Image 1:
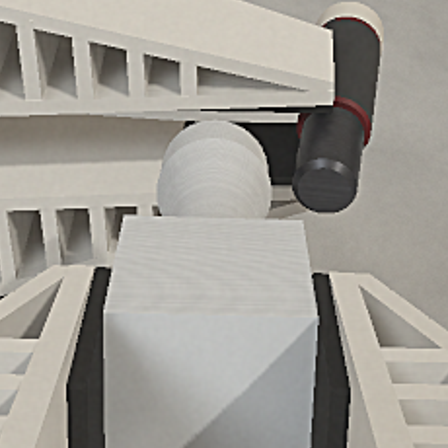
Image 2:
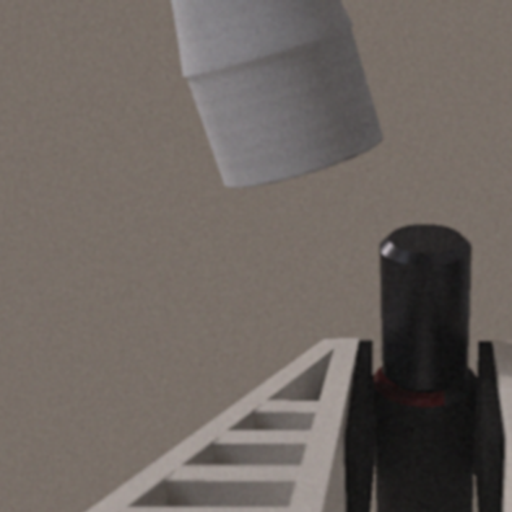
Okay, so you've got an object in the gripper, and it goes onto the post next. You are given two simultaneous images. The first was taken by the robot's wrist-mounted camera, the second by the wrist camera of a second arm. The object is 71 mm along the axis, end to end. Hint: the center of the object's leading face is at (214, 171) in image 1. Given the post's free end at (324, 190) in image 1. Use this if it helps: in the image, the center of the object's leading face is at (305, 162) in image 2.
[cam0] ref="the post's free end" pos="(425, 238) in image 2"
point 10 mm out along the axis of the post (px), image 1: (317, 228)
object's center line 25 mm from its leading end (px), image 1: (213, 232)
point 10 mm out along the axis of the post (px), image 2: (426, 149)
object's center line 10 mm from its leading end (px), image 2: (269, 52)
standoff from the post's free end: 13.6 mm
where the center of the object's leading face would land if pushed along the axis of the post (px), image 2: (312, 296)
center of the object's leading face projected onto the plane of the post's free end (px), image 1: (228, 121)
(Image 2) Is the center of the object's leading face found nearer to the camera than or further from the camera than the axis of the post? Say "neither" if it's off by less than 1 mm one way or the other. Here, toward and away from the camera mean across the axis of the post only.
nearer
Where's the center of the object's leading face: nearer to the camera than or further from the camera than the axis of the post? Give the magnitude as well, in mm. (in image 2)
14.2 mm nearer
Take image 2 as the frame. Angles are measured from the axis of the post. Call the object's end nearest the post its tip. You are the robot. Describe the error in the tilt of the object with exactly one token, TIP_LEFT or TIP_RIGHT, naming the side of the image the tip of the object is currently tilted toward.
TIP_RIGHT
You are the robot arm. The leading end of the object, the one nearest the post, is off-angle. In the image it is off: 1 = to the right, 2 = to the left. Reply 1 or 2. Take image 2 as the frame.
1
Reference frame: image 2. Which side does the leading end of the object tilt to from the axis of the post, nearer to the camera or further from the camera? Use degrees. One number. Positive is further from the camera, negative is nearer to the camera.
-10
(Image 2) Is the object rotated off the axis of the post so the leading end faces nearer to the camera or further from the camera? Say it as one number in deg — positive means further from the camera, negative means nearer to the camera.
-10
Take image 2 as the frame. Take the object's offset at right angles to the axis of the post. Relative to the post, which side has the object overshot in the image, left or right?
Left
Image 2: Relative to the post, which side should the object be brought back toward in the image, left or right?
Right
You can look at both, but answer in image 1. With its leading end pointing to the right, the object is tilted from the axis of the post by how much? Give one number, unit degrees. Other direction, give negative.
-6
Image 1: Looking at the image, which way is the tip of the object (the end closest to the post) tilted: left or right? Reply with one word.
left
